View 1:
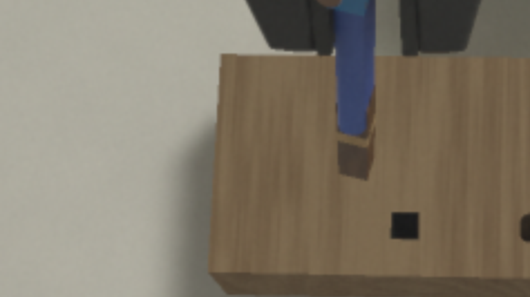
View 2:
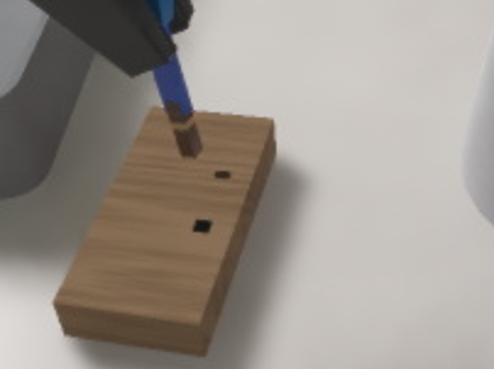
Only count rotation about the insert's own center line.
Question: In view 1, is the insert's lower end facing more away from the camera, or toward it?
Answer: away

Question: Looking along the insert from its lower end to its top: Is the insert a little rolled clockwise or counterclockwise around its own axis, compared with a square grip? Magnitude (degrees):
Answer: 12 degrees counterclockwise

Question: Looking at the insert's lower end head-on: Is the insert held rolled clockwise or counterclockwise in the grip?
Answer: counterclockwise
